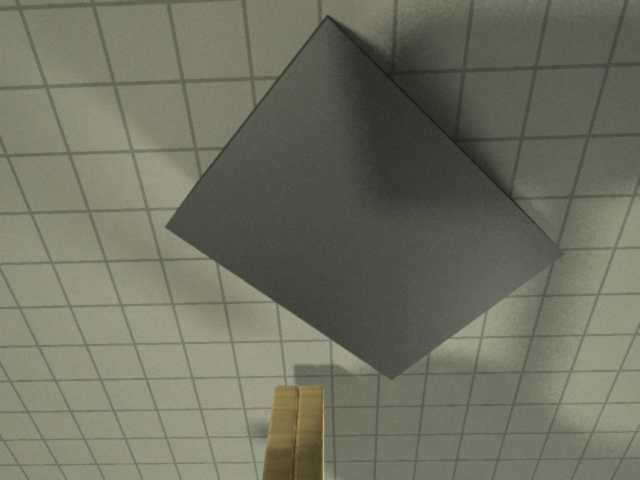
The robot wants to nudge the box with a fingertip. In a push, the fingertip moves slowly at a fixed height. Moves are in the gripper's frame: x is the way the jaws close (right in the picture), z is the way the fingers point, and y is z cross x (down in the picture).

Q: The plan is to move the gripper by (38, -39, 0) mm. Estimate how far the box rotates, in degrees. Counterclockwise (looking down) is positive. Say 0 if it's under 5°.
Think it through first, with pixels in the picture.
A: The push goes from (299, 395) to (430, 299).
In the picture, it goes mostly right.
The center of mass is at (362, 215).
The push's line passes below the center of mass.
Pushing right, below the center of mass, turns it counterclockwise.
Answer: 28

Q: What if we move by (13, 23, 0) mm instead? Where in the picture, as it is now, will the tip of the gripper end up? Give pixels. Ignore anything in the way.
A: (338, 440)

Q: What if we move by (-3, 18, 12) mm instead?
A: (296, 403)

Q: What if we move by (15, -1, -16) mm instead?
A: (347, 440)
